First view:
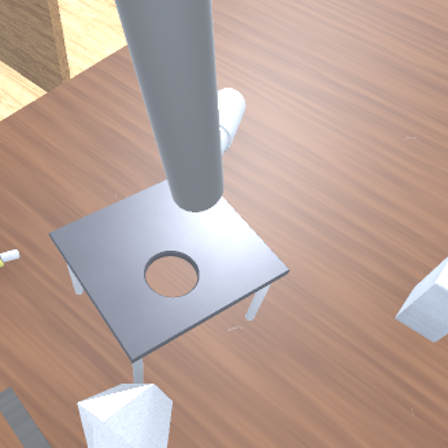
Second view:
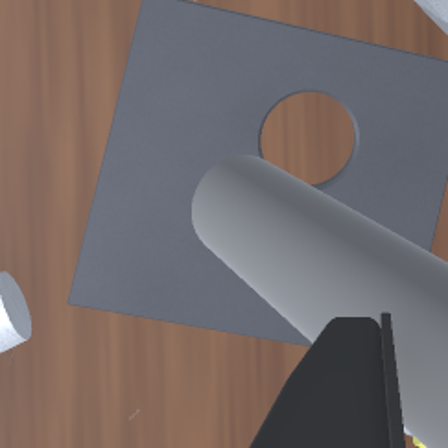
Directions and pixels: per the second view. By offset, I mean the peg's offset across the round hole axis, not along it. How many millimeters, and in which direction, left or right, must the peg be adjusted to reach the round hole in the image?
19.0 mm, right

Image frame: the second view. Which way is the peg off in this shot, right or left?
It's off to the left.

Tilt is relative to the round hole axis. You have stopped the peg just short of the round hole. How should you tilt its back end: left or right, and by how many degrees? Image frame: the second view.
Left, 17.4°

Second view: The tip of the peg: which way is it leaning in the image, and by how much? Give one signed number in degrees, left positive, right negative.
17.4°

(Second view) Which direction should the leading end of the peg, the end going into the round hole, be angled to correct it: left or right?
right

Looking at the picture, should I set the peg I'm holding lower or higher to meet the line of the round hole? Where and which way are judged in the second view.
higher

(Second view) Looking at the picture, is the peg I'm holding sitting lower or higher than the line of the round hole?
lower
